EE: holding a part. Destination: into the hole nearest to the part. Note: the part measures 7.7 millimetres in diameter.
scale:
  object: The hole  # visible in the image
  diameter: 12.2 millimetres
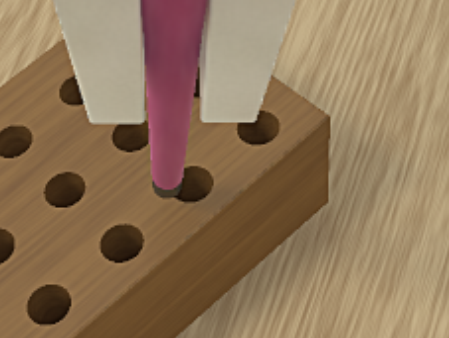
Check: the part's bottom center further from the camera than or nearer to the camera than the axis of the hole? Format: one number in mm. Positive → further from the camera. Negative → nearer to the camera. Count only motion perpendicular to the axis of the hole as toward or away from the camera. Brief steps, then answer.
Bottom at [166, 184], hole at [191, 184]
Gap along the axis ≈ 7.1 mm
Pushed straight in, it lands at [171, 199]
Its miss has a component of 9.9 px nearer to the camera
Scale that way ≈ 2.98 px/mm
Offset = 9.9 / 2.98 = 3.3 mm
Answer: -3.3
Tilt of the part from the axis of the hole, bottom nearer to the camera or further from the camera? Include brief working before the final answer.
If it were straight, the part would be seen about 36° from end-on
It's seen about 10° from end-on
Its top leans 36 - 10 = 26° nearer to the camera, so its bottom points further from the camera
Answer: further
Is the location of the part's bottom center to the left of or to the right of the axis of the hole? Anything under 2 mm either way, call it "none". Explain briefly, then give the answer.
Bottom at [166, 184], hole at [191, 184]
Gap along the axis ≈ 7.1 mm
Pushed straight in, it lands at [171, 199]
Its miss has a component of 23.7 px to the left
Scale that way ≈ 3.63 px/mm
Offset = 23.7 / 3.63 = 6.5 mm
Answer: left
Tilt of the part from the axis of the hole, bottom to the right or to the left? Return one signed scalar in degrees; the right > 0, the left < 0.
-4
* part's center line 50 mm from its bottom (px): [168, 139]
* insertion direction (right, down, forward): [0.15, 0.42, 0.89]
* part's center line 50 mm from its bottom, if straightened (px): [127, 47]
